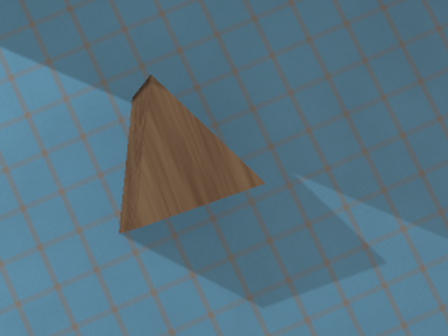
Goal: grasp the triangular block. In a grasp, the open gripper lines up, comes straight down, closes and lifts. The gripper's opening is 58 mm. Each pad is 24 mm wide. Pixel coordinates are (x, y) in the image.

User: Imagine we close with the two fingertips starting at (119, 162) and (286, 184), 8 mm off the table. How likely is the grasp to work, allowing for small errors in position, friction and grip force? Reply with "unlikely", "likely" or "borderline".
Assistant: likely
